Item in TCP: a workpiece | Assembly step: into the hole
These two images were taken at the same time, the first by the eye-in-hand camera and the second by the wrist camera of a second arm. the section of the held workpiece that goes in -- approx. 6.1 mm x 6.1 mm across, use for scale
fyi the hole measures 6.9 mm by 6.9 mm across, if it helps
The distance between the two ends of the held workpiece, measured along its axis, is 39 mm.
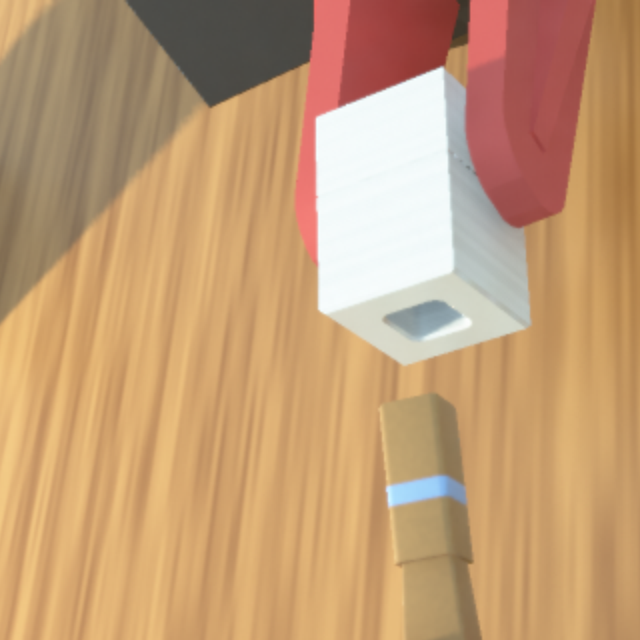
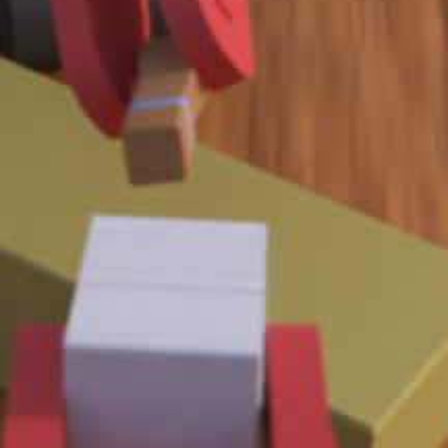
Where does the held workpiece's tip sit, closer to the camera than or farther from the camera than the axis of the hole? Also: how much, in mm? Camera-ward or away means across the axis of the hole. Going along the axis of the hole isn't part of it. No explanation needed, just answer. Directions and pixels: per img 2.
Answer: closer, 8 mm
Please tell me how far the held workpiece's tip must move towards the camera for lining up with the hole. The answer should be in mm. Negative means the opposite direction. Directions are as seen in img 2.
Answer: -8
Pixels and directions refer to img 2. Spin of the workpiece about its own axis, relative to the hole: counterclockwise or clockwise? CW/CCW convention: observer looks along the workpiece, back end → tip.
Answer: clockwise
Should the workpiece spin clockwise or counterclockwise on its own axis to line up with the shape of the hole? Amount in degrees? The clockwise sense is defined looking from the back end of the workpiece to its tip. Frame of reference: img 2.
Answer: counterclockwise, 10 degrees
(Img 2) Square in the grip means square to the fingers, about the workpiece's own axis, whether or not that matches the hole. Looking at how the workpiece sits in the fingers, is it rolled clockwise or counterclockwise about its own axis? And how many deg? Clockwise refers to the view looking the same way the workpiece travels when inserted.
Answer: counterclockwise, 20 degrees
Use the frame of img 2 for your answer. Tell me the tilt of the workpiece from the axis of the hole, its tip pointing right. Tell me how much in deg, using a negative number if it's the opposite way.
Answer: -1
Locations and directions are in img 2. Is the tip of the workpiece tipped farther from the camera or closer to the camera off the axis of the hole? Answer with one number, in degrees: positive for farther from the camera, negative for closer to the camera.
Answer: -7
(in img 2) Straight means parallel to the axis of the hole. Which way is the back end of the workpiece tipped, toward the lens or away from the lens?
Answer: Away from the lens
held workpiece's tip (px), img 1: [417, 405]
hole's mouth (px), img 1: [426, 321]
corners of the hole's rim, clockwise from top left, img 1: [381, 318], [437, 299], [471, 324], [416, 341]
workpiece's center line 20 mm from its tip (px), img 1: [439, 607]
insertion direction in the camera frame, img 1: [-0.04, -0.93, 0.37]
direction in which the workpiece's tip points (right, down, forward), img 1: [-0.10, -0.96, 0.26]
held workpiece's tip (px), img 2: [154, 156]
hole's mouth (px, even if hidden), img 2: [177, 293]
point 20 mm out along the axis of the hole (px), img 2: [188, 202]
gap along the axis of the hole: 14 mm
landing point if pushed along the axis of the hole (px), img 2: [144, 215]
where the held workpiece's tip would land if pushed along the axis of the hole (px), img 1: [412, 282]
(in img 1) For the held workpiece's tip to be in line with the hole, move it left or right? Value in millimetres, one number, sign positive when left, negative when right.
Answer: -1
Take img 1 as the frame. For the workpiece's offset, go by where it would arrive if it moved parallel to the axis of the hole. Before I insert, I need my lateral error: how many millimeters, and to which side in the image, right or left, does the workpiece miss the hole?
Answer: 1 mm, left
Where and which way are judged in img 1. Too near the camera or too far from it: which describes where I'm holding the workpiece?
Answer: Too near the camera.
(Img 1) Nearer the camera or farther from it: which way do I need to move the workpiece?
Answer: Farther from it.
